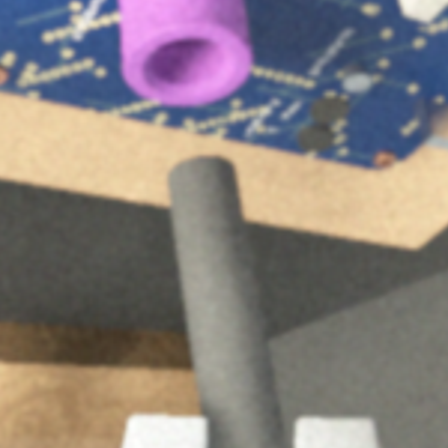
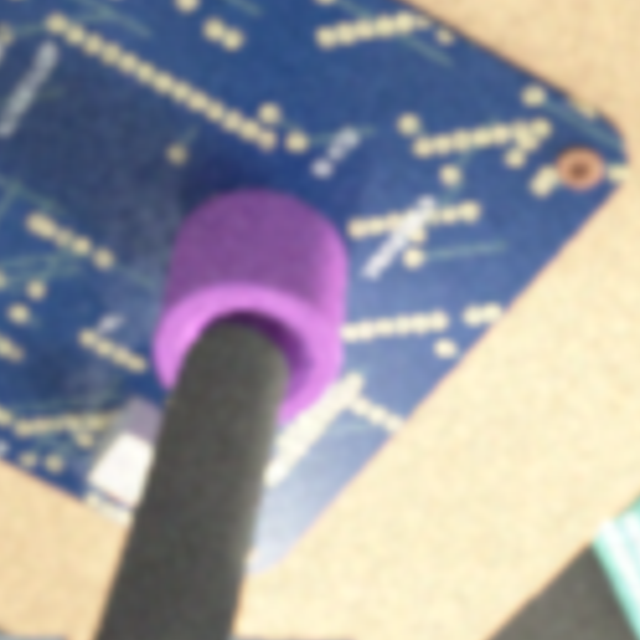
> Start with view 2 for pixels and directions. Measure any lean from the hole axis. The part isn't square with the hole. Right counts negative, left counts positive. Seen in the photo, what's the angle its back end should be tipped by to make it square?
-3°

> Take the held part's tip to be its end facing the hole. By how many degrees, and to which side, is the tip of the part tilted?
3° to the right

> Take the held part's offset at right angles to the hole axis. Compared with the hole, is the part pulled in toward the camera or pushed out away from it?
Pulled in

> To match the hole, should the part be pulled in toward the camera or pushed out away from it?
Pushed out

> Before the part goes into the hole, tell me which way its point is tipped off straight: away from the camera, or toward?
Away

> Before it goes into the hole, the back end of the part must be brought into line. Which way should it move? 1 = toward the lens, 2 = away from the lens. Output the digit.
2

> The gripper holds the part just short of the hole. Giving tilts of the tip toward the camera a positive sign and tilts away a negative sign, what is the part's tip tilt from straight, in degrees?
-7°
